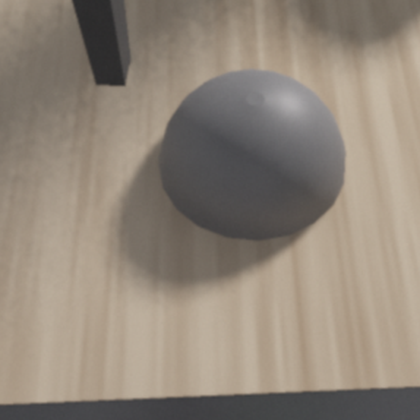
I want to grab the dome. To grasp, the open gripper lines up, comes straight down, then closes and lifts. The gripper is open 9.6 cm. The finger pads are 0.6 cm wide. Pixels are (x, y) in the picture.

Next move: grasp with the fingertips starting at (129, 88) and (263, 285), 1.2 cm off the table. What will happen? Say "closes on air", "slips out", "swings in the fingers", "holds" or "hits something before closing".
slips out
